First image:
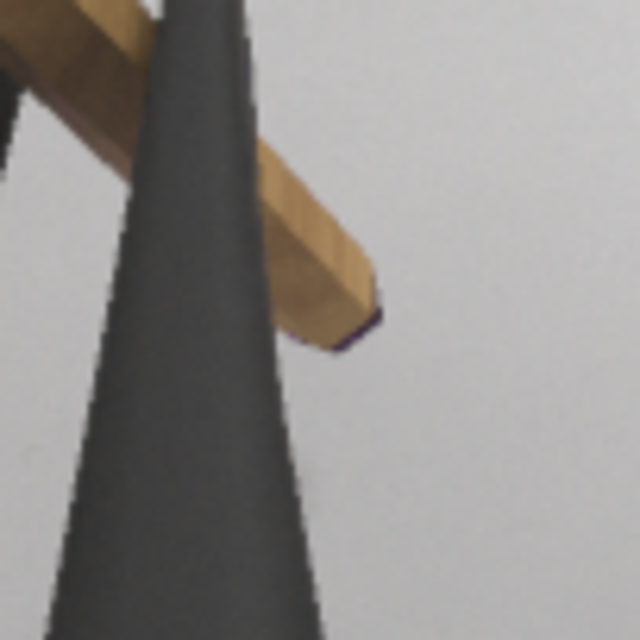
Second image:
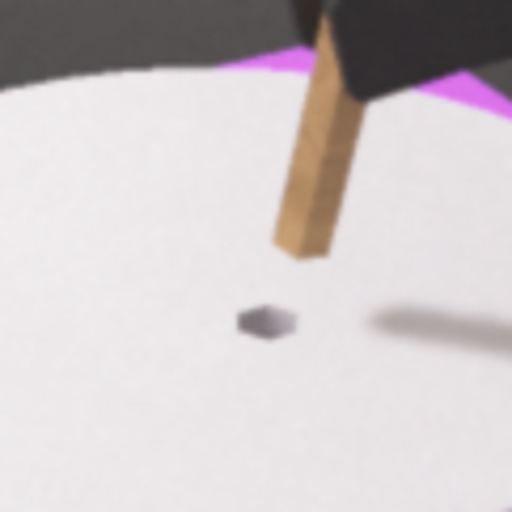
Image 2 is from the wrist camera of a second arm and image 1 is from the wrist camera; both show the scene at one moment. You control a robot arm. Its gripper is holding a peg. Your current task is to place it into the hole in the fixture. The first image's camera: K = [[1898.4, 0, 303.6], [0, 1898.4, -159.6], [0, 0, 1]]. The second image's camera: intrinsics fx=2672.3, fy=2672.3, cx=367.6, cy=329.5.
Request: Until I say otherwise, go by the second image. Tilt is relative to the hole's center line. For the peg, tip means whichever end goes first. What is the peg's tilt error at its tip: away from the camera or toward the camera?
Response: The tip is off by 15° away from the camera.

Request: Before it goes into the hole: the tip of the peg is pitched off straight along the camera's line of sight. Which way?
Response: Away from the lens

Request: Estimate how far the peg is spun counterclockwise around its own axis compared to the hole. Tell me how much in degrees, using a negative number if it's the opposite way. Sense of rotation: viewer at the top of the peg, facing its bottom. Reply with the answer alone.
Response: -9

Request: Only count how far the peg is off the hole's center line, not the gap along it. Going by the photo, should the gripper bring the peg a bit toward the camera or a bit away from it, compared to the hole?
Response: A bit toward the camera, 2.7 mm.

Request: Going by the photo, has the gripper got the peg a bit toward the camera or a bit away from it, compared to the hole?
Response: A bit away from the camera, 2.7 mm.

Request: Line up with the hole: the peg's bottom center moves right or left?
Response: Left

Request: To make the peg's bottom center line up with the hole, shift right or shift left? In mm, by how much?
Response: 3.8 mm left

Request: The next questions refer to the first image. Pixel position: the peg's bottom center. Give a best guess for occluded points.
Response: (330, 299)

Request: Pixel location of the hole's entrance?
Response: (330, 303)

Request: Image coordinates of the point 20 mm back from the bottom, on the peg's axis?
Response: (213, 179)

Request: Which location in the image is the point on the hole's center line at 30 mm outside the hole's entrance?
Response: (289, 99)

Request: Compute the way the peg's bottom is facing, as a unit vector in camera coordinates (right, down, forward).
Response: [0.39, 0.57, 0.73]

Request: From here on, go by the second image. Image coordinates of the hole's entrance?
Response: (268, 322)

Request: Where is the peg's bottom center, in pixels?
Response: (301, 241)

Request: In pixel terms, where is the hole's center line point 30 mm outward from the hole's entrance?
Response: (273, 103)

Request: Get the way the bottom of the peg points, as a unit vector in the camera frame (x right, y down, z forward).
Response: [-0.19, 0.68, 0.70]

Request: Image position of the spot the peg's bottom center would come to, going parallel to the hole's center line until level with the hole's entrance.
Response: (299, 312)

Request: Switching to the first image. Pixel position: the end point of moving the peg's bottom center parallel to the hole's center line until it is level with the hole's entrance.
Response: (341, 358)

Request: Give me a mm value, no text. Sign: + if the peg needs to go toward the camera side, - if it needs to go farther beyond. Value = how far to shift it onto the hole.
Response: -4.7
